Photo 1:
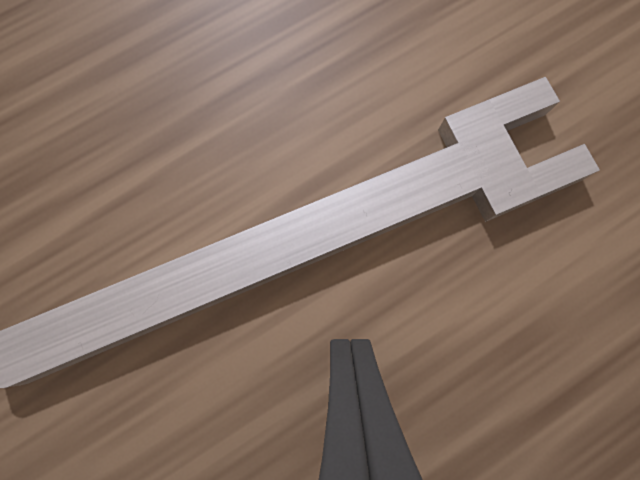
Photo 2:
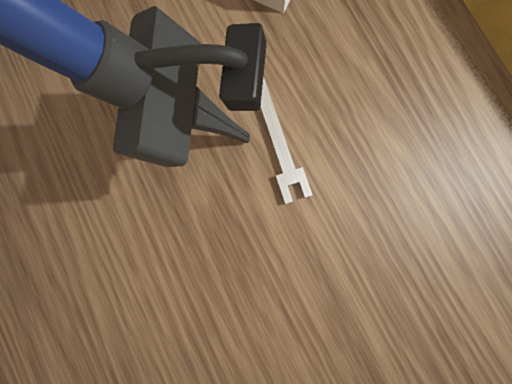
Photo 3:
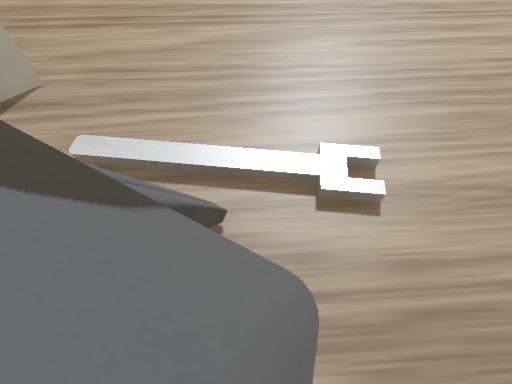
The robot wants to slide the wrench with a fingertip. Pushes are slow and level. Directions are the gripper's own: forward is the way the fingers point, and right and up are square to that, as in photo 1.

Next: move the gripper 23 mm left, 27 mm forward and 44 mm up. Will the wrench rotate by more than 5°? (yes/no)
yes

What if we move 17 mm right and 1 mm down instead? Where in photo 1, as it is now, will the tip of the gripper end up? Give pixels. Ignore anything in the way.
(405, 351)

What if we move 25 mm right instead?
(428, 347)
